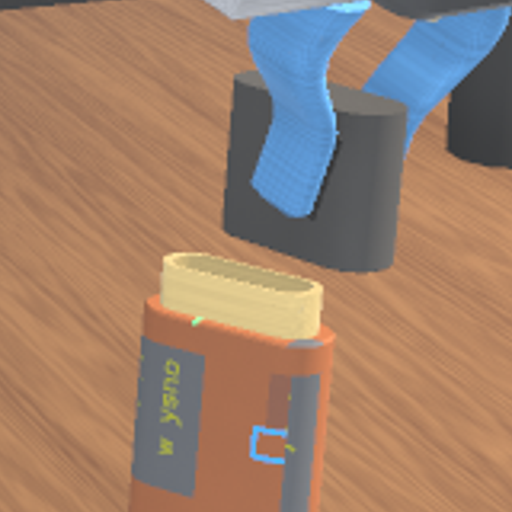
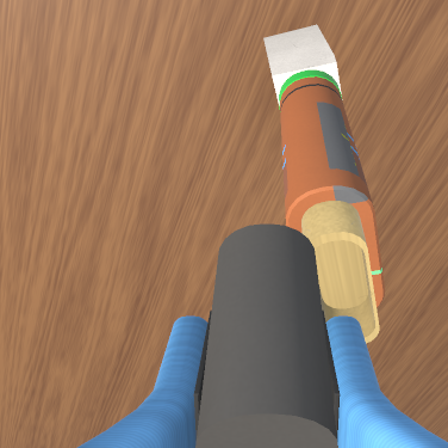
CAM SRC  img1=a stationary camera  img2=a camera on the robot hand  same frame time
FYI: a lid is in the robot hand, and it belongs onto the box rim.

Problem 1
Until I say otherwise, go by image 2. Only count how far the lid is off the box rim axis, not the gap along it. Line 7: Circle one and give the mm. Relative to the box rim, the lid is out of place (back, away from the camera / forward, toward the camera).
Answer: Forward, toward the camera, 4.7 mm
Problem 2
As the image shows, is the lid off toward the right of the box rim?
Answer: No
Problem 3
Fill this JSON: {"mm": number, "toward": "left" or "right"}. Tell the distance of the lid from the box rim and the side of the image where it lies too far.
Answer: {"mm": 16.4, "toward": "left"}
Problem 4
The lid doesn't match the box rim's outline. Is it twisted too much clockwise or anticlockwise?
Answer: clockwise
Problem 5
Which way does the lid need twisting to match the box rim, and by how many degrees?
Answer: Counterclockwise, 13°
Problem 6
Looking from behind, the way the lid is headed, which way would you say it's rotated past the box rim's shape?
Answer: Clockwise.
